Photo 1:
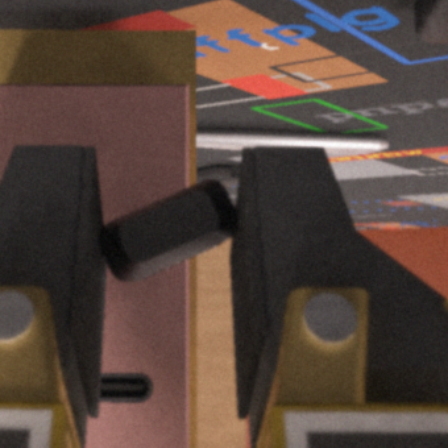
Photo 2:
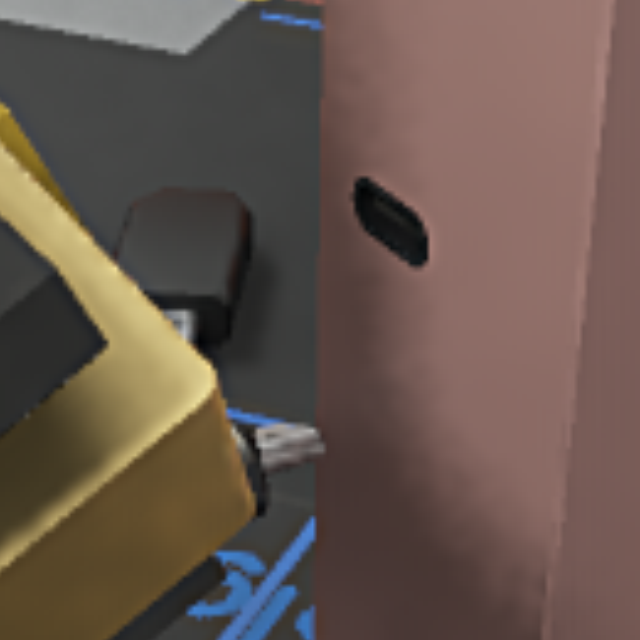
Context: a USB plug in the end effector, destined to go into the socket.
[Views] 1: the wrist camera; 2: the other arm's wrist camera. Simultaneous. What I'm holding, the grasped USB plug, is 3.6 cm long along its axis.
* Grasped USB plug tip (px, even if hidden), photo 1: (168, 242)
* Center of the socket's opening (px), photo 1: (118, 387)
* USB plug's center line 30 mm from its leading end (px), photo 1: (168, 229)
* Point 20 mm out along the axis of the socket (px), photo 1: (108, 409)
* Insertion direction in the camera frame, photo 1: [0.01, 0.18, 0.98]
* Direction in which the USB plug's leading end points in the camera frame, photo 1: [0.01, 0.18, 0.98]
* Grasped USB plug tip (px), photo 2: (301, 440)
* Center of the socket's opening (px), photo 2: (390, 221)
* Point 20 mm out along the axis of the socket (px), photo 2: (138, 287)
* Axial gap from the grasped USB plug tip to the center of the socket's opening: 3 mm
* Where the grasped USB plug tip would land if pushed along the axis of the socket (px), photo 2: (332, 430)
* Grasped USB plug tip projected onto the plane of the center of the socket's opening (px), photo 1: (168, 243)

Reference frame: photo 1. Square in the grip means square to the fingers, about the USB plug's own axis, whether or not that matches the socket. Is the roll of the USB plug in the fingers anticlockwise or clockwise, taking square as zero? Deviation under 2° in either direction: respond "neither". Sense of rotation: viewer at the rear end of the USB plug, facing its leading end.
Anticlockwise

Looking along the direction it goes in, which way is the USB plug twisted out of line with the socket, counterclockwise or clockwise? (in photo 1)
It's twisted 23.9° counterclockwise out of line.

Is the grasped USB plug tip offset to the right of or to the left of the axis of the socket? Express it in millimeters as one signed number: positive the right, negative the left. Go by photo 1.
7

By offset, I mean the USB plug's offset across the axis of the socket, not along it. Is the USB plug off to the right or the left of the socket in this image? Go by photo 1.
The right

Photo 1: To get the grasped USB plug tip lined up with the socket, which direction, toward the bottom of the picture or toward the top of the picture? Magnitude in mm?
Down, 21 mm

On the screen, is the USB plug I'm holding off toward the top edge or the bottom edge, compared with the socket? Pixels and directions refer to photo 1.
top

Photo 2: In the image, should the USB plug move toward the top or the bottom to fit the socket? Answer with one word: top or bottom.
top
